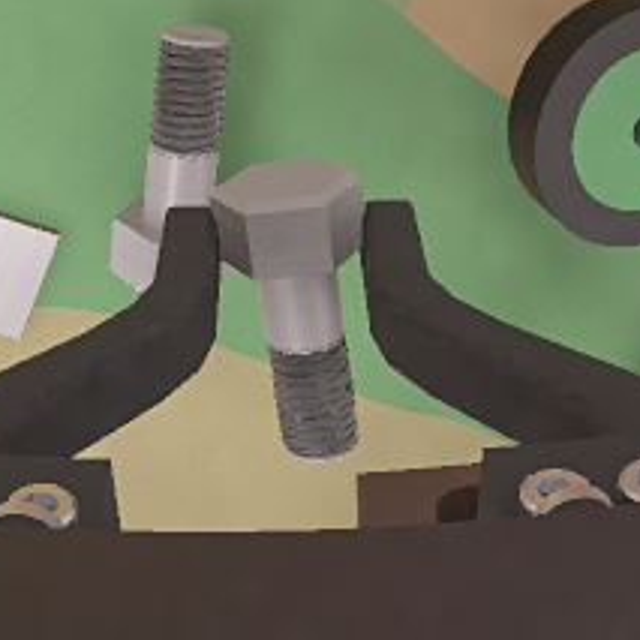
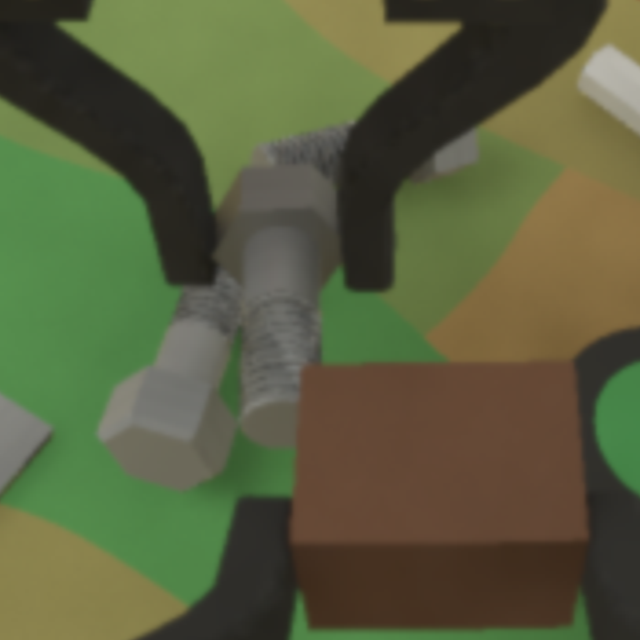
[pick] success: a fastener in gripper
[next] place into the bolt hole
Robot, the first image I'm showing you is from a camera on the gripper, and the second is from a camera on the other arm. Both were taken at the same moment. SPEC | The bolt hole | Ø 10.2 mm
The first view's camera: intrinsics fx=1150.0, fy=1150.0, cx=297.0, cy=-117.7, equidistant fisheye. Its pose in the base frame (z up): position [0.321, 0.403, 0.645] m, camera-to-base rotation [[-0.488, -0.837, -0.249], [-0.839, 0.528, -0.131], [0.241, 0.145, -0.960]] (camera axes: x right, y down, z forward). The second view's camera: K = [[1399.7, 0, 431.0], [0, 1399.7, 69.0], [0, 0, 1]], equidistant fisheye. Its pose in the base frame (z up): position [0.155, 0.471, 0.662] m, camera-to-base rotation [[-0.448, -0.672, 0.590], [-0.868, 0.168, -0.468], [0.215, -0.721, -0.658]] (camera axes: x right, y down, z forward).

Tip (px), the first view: (321, 442)
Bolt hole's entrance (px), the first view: (476, 510)
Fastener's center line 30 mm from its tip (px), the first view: (291, 233)
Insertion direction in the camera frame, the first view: [0.05, 0.98, 0.17]
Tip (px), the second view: (281, 425)
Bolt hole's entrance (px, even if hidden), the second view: (443, 411)
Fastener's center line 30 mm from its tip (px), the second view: (281, 241)
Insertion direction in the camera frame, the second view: [0.01, 0.68, -0.73]
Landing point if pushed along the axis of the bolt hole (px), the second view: (279, 461)
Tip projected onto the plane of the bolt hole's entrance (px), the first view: (323, 471)
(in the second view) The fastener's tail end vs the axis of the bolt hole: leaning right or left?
Left
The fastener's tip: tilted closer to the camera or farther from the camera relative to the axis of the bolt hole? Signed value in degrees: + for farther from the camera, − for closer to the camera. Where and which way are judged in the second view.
-5
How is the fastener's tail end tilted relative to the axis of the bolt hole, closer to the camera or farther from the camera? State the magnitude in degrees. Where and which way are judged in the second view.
Farther, 5 deg
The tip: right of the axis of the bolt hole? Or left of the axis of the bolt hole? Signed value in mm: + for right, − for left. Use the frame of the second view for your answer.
-18
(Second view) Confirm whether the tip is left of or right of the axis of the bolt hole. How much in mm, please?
Left, 18 mm
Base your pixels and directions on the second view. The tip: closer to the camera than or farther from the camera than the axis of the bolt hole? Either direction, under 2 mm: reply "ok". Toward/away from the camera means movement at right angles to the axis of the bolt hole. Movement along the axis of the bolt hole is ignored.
Farther
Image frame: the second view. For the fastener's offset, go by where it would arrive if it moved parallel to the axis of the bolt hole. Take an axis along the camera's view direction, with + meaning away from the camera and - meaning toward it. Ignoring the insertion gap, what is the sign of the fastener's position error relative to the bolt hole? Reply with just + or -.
+
